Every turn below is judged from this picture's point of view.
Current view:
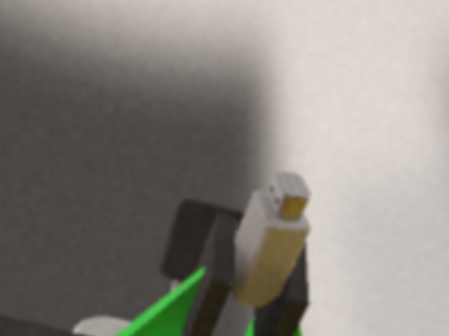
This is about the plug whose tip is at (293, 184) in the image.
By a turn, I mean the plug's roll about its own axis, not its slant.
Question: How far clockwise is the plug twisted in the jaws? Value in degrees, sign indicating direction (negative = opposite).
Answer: -18
